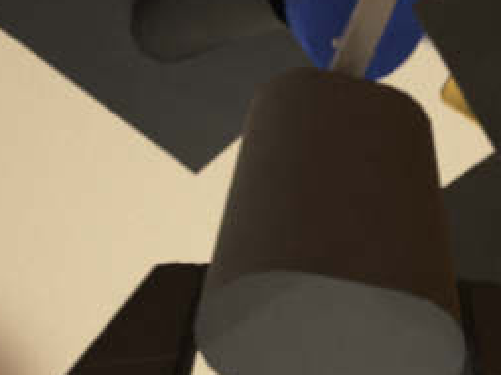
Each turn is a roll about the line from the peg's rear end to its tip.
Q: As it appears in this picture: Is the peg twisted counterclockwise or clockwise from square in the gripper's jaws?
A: Clockwise
